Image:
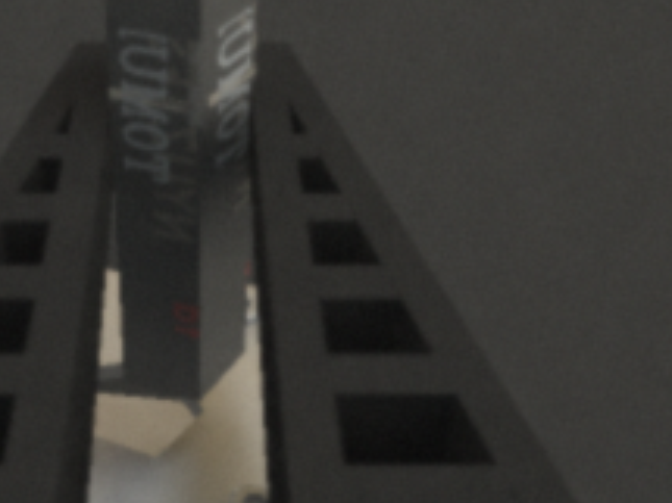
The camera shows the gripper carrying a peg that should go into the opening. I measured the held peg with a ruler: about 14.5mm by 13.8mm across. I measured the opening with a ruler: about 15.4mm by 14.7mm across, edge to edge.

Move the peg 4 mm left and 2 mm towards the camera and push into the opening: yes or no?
No. Tilt the peg's back end 8.2° right and 3.9° away from the camera, pivoting on its leading end. Then make that move, and guide it straight in.
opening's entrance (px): (136, 402)
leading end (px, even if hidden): (178, 354)
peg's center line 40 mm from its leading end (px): (176, 62)
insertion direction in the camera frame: [-0.15, 0.87, 0.48]
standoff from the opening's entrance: 7 mm
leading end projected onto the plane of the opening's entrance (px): (170, 398)
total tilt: 9.1°
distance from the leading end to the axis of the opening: 4 mm
